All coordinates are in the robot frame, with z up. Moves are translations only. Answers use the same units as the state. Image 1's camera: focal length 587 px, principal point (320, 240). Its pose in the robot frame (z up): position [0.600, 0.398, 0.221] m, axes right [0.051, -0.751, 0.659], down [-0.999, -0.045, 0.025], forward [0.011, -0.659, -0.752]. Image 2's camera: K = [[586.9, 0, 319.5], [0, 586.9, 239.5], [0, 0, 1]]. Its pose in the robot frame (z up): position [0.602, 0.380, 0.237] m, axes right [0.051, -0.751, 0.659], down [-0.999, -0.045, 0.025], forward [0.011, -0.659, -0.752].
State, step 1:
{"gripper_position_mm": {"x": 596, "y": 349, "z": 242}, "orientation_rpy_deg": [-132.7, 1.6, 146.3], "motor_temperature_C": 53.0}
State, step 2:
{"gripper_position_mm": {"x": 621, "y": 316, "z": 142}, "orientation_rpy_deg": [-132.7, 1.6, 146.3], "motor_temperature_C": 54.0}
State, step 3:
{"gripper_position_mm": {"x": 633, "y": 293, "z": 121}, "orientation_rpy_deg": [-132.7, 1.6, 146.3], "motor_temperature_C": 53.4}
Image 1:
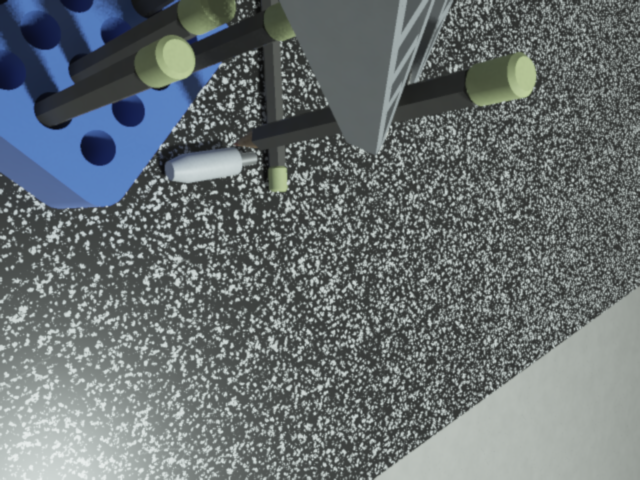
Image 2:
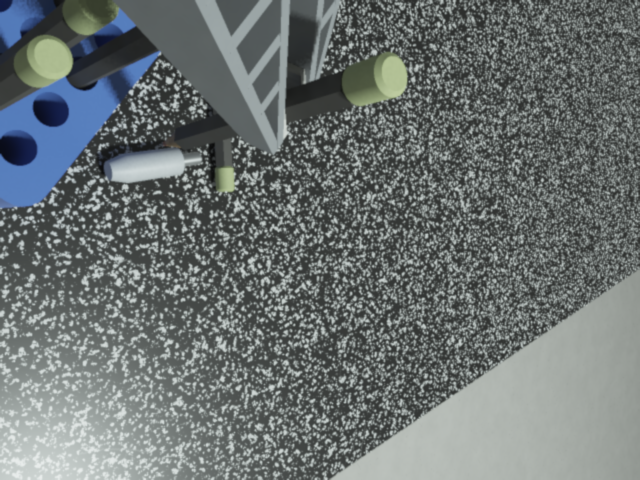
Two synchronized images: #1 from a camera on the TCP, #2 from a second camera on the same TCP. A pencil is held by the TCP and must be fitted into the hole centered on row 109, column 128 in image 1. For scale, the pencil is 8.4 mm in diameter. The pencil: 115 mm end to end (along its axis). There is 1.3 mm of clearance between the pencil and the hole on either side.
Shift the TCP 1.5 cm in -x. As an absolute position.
{"x": 618, "y": 293, "z": 121}

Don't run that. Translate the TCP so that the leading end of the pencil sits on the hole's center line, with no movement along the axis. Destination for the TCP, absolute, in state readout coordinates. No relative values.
{"x": 639, "y": 328, "z": 121}
